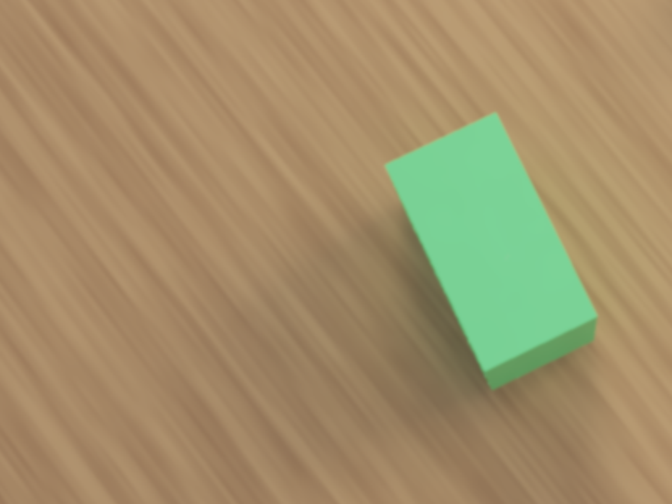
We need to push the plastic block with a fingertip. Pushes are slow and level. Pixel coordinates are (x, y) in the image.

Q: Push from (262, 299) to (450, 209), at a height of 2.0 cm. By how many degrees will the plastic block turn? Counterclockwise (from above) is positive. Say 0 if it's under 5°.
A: -34
